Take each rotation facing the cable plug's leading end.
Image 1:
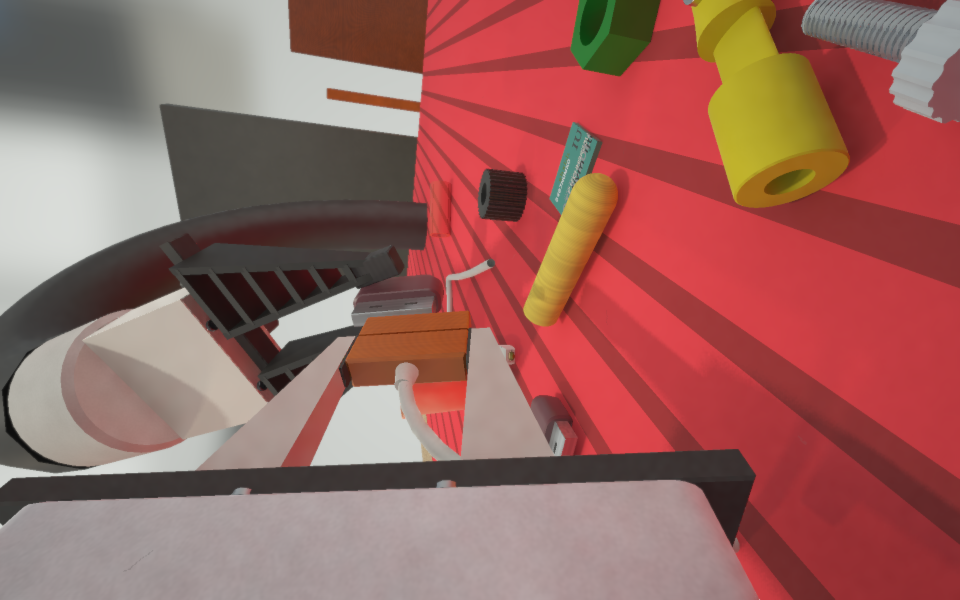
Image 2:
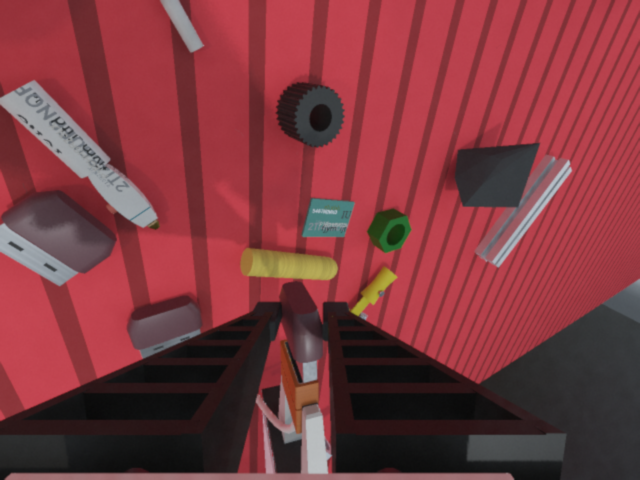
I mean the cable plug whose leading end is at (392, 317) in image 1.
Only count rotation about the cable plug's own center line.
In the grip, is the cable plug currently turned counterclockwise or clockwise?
Clockwise
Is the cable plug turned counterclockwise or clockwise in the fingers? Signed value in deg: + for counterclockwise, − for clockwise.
-18
